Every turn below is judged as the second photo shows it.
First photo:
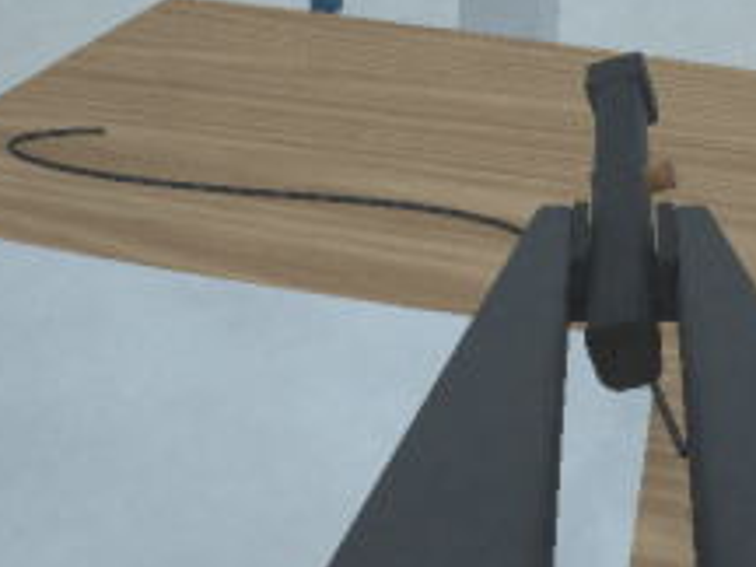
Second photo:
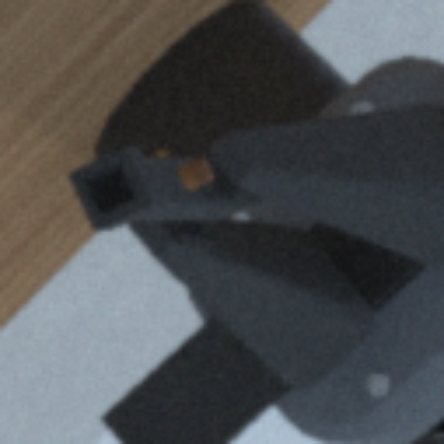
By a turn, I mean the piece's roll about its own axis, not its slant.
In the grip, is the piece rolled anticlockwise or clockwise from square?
clockwise
